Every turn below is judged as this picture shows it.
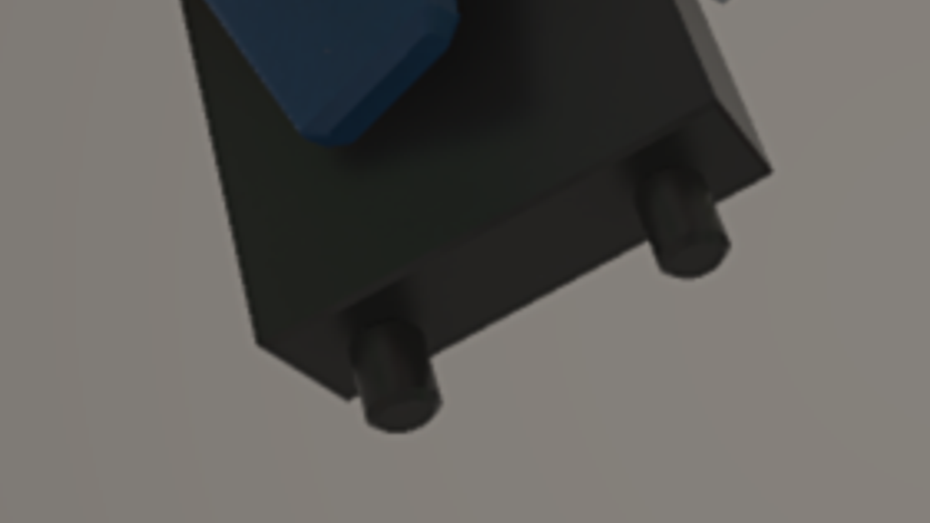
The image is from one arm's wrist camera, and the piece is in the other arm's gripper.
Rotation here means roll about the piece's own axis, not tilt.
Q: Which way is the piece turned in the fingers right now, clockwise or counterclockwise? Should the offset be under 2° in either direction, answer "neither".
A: Clockwise
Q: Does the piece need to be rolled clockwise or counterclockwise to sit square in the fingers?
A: Counterclockwise
